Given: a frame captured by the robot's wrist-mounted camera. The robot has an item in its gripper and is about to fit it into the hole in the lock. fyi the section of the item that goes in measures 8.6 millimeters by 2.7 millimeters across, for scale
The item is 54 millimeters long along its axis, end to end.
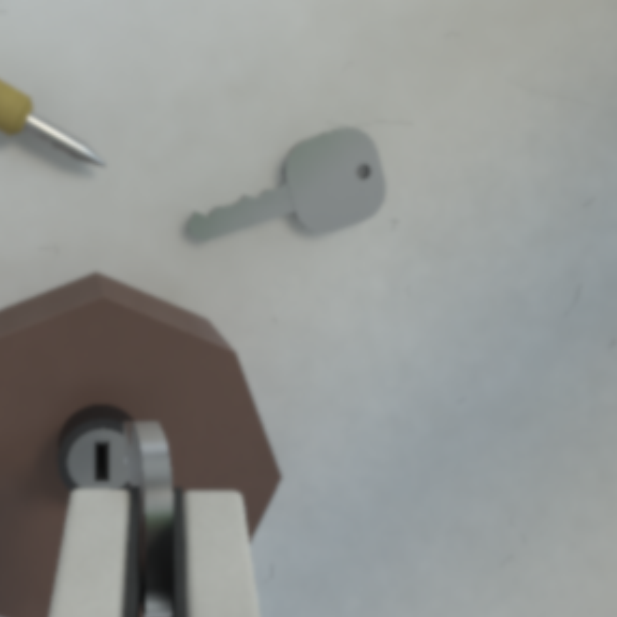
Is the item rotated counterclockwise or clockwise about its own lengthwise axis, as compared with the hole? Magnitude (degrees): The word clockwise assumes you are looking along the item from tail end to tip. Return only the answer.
2° counterclockwise

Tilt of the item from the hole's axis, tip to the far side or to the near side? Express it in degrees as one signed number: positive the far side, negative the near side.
5

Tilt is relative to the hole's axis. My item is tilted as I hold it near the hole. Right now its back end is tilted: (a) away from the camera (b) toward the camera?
b

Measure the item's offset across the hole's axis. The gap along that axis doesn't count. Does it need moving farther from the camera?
Yes.

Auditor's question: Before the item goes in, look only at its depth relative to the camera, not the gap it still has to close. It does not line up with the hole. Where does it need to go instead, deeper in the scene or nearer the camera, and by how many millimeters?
Deeper in the scene, 8.1 mm
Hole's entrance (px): [102, 461]
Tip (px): [130, 438]
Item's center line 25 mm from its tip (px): [140, 479]
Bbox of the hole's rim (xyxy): [94, 441, 110, 481]
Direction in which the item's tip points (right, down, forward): [-0.10, -0.09, 0.99]
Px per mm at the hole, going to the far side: 4.4
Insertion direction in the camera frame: [-0.11, -0.18, 0.98]
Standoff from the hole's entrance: 10.6 mm
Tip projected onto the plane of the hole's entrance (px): [125, 420]
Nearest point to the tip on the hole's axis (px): [104, 482]
